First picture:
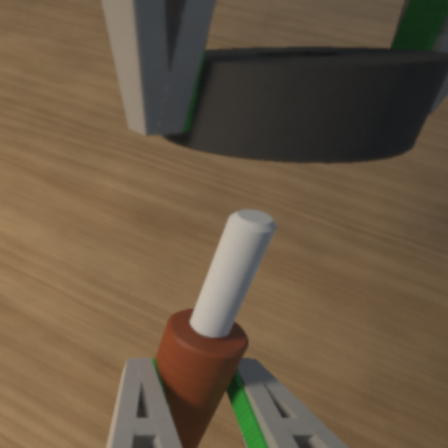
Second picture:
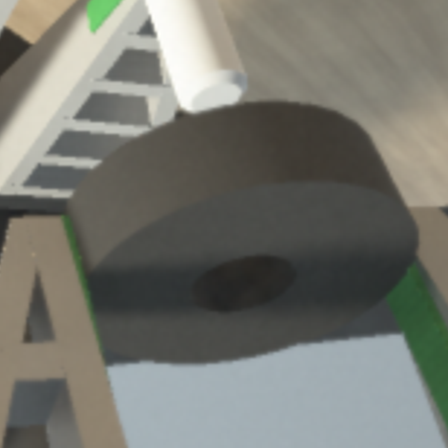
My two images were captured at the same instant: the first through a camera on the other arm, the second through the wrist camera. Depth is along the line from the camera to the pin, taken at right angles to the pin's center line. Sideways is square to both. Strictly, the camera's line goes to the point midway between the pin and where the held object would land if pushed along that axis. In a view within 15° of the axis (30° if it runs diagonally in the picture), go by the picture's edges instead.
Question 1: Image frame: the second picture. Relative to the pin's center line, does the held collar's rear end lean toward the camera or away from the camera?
toward

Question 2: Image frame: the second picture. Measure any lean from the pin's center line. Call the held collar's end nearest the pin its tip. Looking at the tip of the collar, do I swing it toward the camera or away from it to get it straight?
Toward

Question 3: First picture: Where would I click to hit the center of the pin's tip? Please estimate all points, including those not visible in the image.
(254, 216)

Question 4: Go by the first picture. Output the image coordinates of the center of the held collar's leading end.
(273, 135)

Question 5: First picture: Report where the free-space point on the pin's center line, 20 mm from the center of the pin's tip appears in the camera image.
(318, 63)

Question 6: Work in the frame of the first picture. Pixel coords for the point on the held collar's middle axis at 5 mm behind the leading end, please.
(286, 92)

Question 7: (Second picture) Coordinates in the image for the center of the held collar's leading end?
(213, 205)

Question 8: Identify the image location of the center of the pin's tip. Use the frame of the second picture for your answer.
(215, 98)

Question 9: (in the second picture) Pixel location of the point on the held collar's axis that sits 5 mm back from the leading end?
(229, 247)

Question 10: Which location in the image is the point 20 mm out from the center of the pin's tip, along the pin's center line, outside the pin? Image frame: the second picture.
(276, 272)

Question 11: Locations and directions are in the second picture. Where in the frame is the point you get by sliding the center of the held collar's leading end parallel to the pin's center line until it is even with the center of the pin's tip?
(181, 106)

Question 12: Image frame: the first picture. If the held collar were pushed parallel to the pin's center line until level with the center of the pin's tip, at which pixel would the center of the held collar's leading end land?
(239, 220)
